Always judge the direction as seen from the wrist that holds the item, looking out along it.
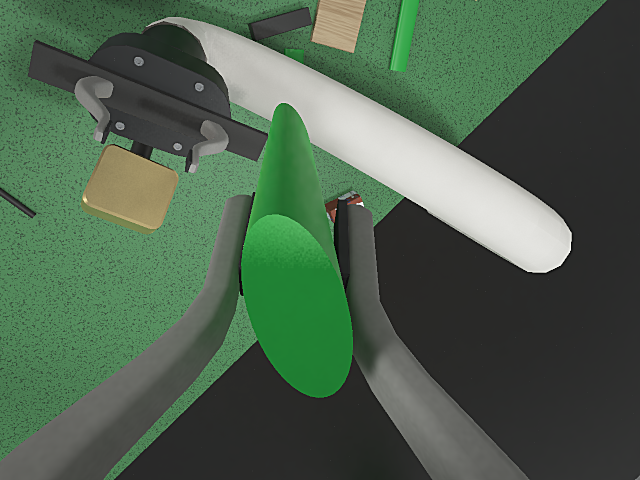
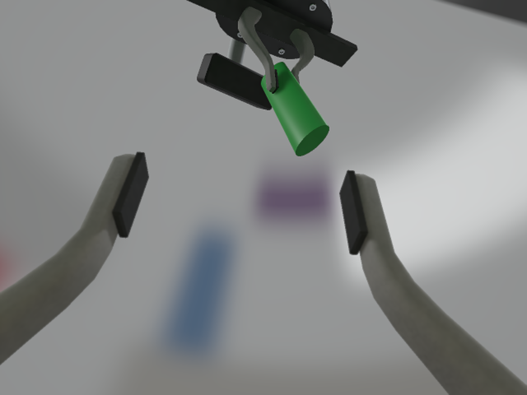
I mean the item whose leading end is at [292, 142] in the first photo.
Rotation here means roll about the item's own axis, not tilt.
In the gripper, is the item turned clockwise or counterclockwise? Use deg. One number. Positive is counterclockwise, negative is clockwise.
20

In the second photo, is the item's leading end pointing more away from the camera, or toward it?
Toward

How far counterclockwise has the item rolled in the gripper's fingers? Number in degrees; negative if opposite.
20
